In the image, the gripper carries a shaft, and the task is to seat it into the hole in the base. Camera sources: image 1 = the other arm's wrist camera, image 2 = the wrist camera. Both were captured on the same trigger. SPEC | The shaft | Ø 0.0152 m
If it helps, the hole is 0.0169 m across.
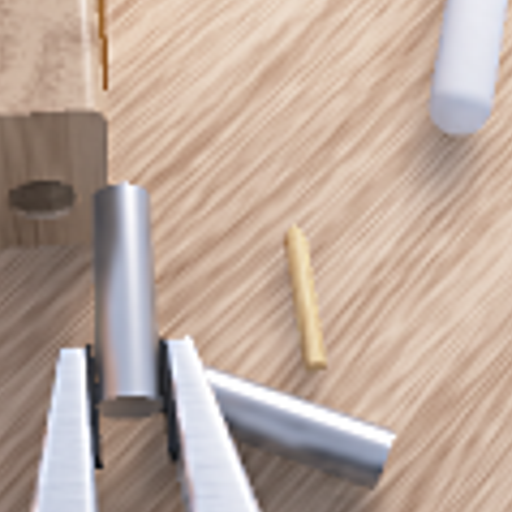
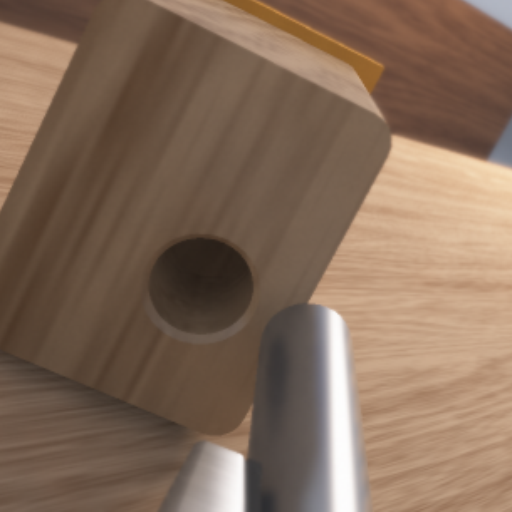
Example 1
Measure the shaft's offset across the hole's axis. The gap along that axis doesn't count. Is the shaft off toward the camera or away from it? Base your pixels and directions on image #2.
away
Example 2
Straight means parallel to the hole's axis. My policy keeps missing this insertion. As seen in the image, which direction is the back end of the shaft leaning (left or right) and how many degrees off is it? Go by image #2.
Left, 2 degrees
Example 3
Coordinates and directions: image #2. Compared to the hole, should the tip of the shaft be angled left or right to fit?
Left.
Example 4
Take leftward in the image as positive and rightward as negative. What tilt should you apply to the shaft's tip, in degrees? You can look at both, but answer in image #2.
2°
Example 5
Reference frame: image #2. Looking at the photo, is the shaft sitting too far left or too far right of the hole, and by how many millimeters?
Too far right, 18 mm
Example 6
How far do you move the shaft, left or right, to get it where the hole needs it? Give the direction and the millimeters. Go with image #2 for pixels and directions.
18 mm left
